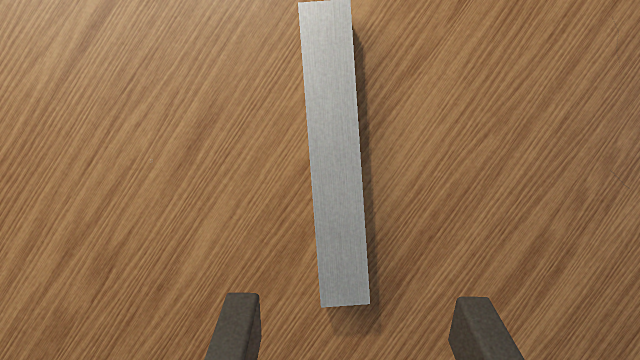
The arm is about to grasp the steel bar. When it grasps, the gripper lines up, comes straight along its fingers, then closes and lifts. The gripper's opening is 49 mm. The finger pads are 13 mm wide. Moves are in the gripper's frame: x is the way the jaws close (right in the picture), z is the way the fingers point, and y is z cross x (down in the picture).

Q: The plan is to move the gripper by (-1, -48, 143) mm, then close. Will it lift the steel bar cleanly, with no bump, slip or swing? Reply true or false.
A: false

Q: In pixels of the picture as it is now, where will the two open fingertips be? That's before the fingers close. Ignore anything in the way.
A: (294, 57) and (383, 59)

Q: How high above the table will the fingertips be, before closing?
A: 32 mm

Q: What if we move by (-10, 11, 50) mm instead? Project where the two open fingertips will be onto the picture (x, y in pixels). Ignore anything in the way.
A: (256, 241) and (382, 243)

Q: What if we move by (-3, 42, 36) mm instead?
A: (273, 329) and (398, 331)

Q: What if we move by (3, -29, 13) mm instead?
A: (273, 192) and (463, 196)
